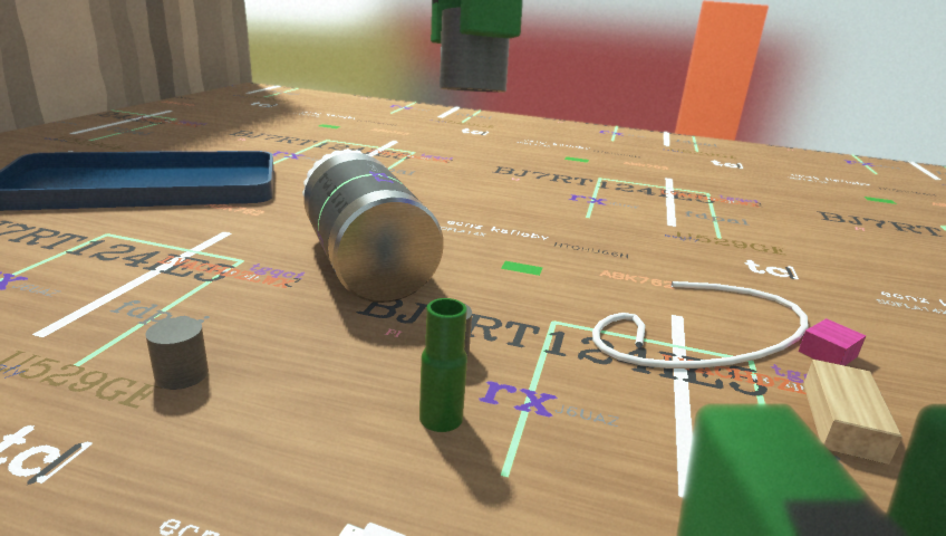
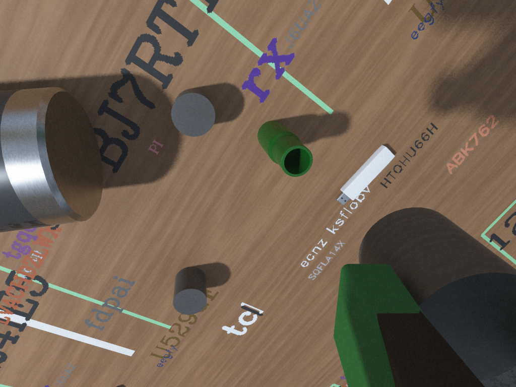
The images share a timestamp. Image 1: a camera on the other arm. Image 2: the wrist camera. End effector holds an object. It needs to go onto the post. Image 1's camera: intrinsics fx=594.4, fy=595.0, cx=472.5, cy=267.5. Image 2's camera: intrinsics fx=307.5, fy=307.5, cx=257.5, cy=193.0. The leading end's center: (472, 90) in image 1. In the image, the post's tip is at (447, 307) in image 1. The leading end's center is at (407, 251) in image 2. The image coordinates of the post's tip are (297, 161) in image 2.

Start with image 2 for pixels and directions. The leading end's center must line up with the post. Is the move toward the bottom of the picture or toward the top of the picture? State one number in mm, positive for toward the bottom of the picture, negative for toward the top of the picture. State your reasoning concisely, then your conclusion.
Leading end at (407, 251), post at (297, 161)
Gap along the axis ≈ 82.4 mm
Pushed straight on, it lands at (298, 151)
Its miss has a component of 9.9 px toward the top of the picture
Scale that way ≈ 2.04 px/mm
Offset = 9.9 / 2.04 = 4.9 mm
Answer: 4.9
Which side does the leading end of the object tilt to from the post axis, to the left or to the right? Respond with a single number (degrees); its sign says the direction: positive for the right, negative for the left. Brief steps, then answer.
Leading end at (407, 251)
20 mm back along its center line: (460, 314)
If it were straight, that would be at (479, 318)
The difference has a component of 18.7 px to the left
At about 5.21 px/mm, that's 18.7 / 5.21 = 3.6 mm
Its back end leans asin(3.6 / 20) = 10° that way, so its leading end points to the right
Answer: 10
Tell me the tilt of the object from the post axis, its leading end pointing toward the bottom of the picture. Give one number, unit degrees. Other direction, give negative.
3
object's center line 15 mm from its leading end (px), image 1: (475, 42)
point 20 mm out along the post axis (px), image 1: (449, 260)
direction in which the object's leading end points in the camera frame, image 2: [0.00, -0.36, 0.93]
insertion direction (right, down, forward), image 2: [-0.18, -0.40, 0.90]
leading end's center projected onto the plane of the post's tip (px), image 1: (459, 306)
